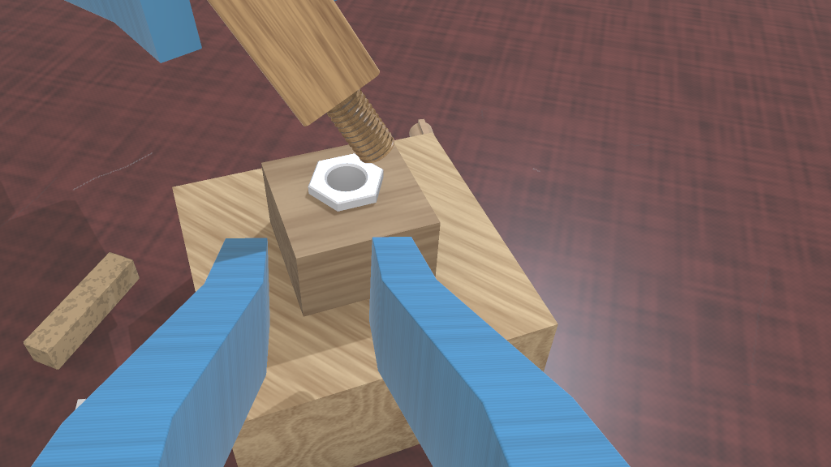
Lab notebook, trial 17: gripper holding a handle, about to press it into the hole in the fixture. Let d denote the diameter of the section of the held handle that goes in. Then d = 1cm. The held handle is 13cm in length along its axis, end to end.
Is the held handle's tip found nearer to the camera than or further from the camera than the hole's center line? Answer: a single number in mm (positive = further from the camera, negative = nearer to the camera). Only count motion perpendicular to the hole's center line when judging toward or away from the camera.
-20
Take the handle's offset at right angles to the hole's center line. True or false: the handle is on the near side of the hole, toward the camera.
True
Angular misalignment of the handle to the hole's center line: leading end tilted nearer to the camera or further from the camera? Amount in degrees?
3° nearer
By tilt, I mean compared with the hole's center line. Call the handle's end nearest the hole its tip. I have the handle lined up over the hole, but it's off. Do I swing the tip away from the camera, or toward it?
Away from the camera.
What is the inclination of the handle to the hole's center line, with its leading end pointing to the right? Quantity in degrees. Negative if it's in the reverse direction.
30
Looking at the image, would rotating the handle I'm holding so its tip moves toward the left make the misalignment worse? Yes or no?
No
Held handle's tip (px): (377, 150)
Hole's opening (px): (346, 177)
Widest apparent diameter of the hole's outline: 39 px
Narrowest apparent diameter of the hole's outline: 25 px
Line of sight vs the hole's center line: 49°
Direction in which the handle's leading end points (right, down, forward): [0.46, 0.63, 0.62]
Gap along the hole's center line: 26 mm
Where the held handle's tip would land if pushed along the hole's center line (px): (377, 226)
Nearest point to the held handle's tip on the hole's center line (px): (343, 101)
